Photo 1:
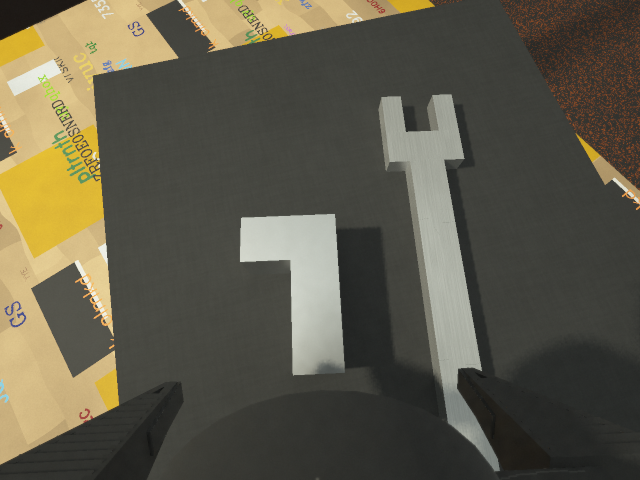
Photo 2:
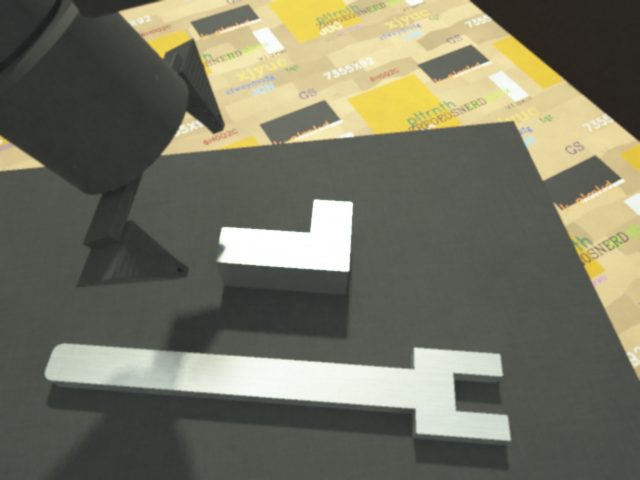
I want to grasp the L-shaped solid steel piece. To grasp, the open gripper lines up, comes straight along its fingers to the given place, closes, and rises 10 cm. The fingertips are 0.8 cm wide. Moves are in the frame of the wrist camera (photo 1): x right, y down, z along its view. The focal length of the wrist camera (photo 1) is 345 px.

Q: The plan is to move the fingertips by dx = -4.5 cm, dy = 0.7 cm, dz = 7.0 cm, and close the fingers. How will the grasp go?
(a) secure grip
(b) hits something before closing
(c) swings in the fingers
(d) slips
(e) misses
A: b

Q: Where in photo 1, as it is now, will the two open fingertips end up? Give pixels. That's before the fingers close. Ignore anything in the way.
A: (152, 348) and (326, 340)
